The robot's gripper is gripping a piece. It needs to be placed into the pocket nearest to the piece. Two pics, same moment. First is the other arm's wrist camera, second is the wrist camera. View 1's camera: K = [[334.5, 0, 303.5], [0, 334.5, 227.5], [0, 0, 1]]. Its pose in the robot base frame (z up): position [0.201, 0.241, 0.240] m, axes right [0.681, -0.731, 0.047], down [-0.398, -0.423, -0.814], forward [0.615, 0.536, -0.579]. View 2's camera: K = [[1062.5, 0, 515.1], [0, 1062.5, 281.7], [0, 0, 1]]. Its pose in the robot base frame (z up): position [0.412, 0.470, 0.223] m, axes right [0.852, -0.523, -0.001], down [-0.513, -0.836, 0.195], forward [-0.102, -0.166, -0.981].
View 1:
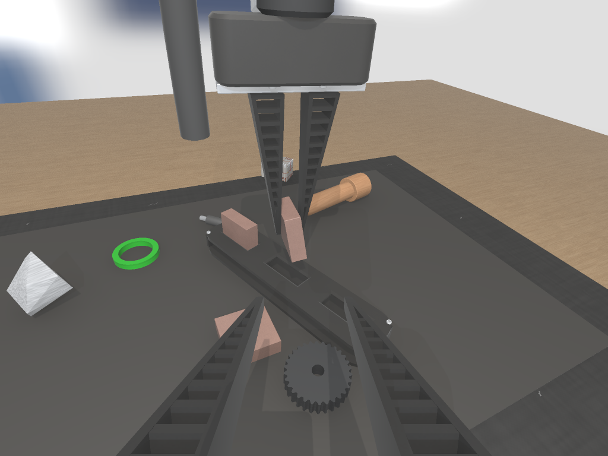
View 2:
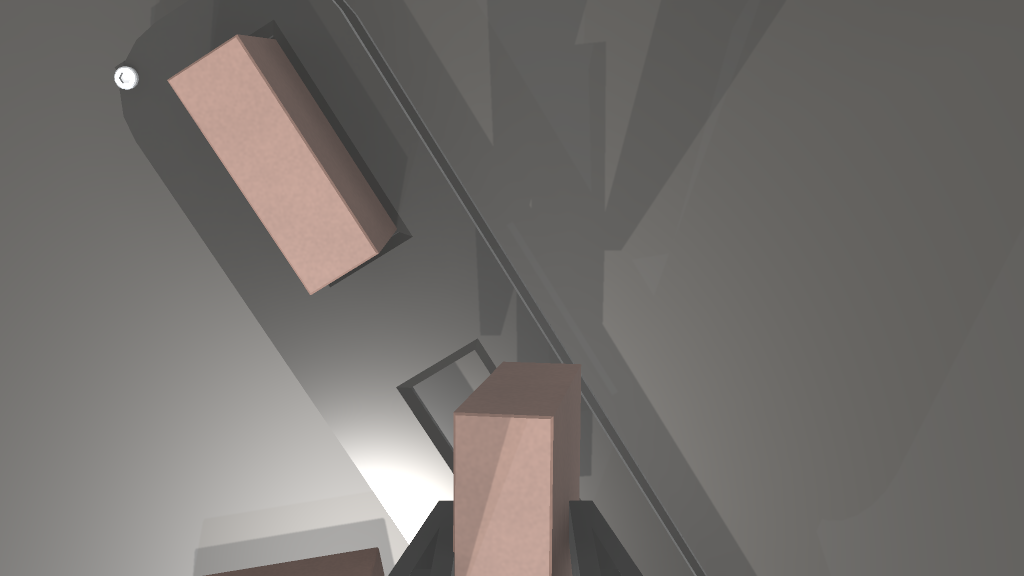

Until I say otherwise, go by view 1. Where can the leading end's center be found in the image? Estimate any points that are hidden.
(293, 248)
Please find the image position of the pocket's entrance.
(286, 269)
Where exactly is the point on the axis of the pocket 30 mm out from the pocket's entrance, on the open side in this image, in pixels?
(287, 244)
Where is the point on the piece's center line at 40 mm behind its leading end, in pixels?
(287, 210)
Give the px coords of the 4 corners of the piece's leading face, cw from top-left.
(281, 238), (295, 234), (307, 258), (291, 262)
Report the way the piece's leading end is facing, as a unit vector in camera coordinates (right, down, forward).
[0.13, 0.84, 0.53]
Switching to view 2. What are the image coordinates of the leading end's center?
(541, 479)
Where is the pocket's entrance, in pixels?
(500, 460)
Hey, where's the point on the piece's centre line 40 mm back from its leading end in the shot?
(505, 557)
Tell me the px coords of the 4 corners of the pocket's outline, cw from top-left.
(410, 390), (474, 352), (588, 529), (525, 564)
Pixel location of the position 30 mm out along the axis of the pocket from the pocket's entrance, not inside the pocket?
(497, 523)
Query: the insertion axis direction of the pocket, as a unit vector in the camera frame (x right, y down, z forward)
[0.00, -0.19, 0.98]
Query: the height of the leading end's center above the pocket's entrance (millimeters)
21.2 mm
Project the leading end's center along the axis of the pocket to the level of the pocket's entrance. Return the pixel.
(538, 439)
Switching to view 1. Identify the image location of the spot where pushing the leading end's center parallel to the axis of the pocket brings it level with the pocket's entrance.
(293, 265)
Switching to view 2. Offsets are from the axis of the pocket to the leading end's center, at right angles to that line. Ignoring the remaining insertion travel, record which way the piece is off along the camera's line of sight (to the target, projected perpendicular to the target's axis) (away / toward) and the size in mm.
Toward, 4.4 mm
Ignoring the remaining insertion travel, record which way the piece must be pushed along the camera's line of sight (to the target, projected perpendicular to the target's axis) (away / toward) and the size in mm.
Away, 4.4 mm
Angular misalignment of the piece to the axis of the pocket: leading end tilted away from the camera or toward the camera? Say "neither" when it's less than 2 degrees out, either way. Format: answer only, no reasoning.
Away
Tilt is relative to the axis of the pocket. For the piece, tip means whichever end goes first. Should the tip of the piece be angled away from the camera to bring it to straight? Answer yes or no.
no
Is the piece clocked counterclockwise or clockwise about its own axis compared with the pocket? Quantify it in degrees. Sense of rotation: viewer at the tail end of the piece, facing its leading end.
Clockwise, 32 degrees
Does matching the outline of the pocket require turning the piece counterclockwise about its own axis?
Yes
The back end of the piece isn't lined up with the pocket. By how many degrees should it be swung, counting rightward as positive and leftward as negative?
+9°
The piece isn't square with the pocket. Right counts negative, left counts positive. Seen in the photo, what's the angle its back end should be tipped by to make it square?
-9°
